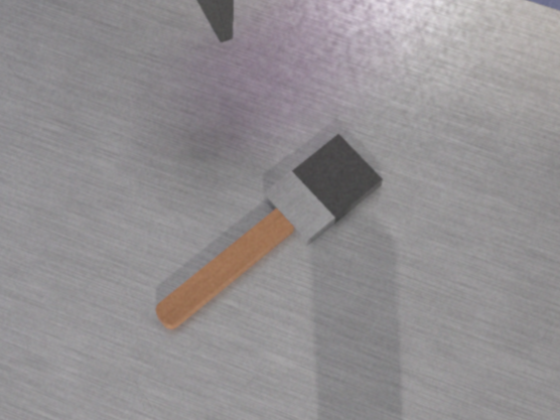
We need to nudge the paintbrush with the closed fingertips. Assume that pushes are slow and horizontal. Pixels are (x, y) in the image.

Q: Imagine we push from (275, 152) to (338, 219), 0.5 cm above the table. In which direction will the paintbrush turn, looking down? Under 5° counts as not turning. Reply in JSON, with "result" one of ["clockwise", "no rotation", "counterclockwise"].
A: {"result": "clockwise"}
